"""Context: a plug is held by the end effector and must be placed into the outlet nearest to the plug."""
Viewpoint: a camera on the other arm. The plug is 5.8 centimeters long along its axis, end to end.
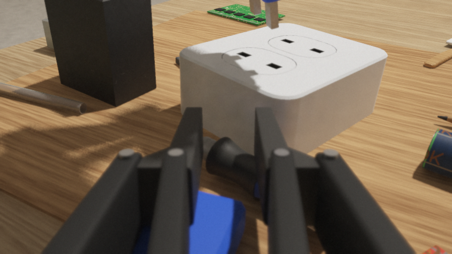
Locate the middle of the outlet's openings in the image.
(258, 60)
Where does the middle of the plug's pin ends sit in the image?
(263, 19)
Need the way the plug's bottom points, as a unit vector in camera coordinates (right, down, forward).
[0.12, 0.79, 0.60]
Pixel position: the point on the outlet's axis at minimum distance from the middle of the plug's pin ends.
(262, 18)
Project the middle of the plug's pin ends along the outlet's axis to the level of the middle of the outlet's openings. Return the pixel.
(260, 61)
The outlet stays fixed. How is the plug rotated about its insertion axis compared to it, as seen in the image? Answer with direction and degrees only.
clockwise 26 degrees
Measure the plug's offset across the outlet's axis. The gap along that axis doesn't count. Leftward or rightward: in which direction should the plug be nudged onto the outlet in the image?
Leftward
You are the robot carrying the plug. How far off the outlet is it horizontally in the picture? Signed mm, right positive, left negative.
+1.0 mm
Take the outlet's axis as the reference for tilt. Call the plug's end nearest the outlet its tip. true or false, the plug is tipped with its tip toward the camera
false
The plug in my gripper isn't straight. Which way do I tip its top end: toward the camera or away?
Away from the camera.
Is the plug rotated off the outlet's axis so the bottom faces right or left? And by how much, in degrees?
right, 9°
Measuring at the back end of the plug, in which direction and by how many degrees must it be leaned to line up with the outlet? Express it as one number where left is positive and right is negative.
-9°
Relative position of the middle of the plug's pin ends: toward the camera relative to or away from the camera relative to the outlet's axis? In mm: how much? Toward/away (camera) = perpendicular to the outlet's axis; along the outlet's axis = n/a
toward, 1.9 mm
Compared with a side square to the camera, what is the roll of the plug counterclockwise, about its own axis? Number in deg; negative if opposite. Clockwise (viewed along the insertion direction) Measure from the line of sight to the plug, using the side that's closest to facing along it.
21
